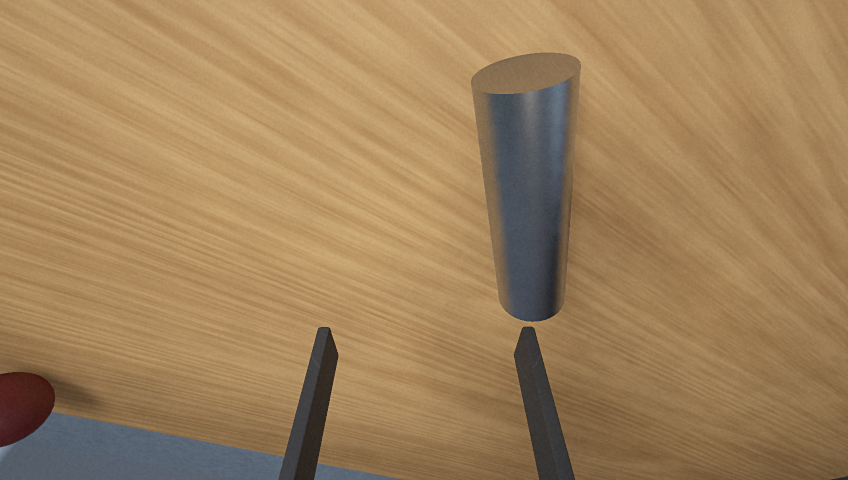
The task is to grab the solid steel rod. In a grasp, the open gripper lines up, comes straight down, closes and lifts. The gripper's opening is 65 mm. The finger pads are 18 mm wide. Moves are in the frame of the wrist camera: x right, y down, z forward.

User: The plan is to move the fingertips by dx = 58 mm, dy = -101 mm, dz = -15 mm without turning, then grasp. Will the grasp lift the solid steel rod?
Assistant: No

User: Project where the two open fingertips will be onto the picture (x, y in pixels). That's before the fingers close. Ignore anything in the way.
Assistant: (506, 33) and (713, 32)
